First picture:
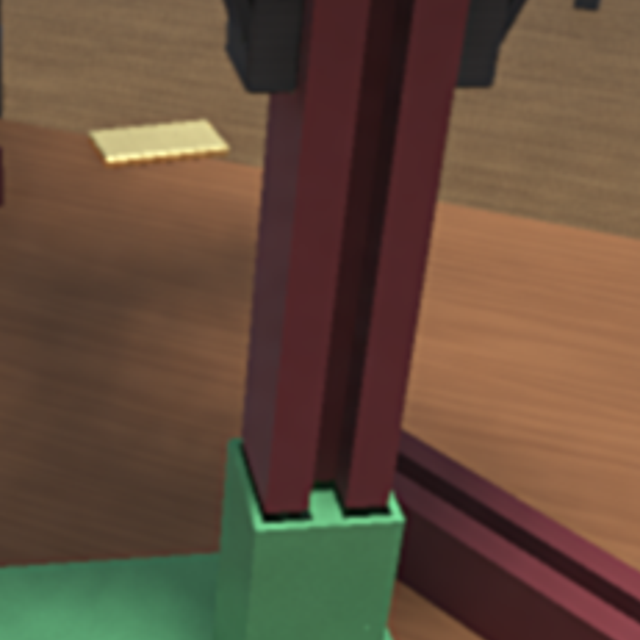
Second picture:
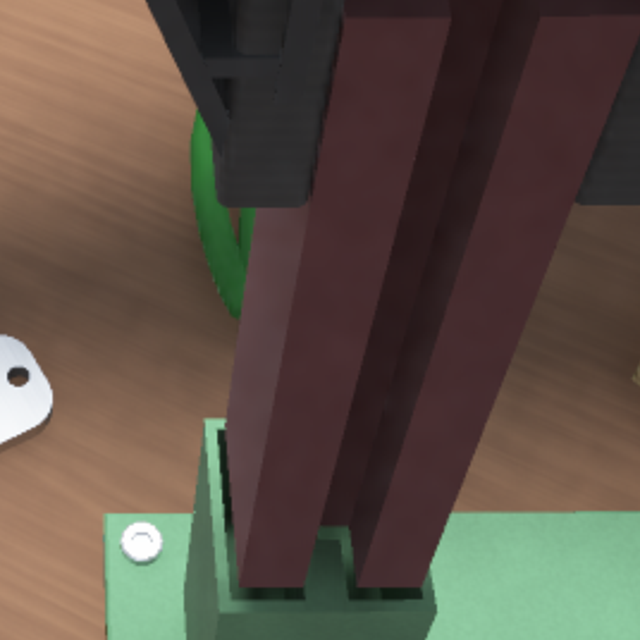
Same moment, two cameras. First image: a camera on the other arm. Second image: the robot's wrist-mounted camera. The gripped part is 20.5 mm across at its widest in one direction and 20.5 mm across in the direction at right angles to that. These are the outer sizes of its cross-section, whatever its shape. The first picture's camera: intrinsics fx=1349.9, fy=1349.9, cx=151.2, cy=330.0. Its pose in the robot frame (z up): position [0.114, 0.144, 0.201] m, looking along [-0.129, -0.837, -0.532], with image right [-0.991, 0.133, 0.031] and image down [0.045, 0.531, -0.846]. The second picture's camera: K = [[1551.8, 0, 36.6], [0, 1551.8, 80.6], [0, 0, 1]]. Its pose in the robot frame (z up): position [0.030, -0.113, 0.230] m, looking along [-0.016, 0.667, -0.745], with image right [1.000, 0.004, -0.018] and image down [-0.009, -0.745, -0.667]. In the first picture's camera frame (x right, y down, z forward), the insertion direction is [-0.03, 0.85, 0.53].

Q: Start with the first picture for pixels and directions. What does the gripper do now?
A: It's lined up and straight, so slide it straight in.
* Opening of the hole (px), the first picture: x=312, y=478
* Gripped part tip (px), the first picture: x=312, y=469
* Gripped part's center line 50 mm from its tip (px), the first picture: x=344, y=201
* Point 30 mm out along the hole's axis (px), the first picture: x=330, y=326
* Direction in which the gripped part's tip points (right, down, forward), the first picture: [-0.03, 0.85, 0.53]
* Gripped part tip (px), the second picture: x=319, y=502
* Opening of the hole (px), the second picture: x=315, y=510
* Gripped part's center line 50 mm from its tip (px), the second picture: x=383, y=251
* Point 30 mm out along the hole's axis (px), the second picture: x=349, y=376
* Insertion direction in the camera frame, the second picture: [0.02, 0.67, 0.75]
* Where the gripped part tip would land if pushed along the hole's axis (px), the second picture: x=317, y=510
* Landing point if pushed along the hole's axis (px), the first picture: x=311, y=478
